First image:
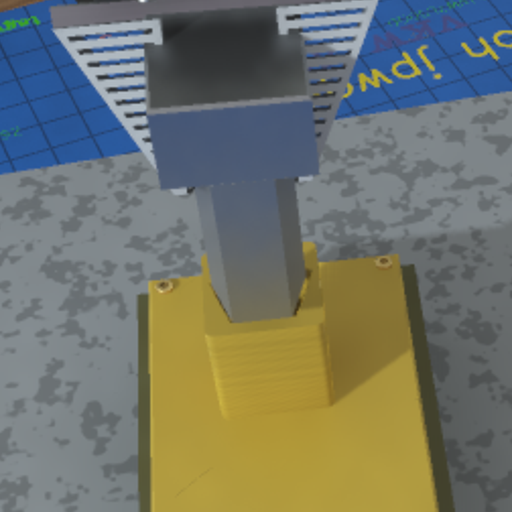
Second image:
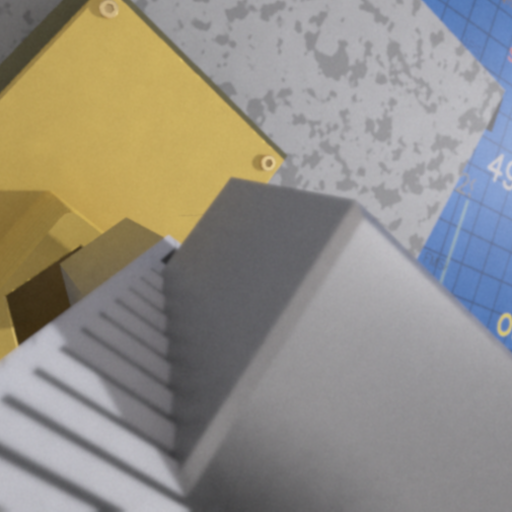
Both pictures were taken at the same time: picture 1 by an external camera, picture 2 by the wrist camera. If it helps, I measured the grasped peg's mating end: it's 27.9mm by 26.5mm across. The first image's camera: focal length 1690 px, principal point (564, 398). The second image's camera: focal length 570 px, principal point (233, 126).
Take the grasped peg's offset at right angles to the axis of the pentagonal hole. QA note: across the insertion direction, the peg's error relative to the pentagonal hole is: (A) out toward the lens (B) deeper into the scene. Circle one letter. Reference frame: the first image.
A
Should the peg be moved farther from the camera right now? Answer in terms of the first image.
Yes
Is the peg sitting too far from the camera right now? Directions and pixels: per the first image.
No
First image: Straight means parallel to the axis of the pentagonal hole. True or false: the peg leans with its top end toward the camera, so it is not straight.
True
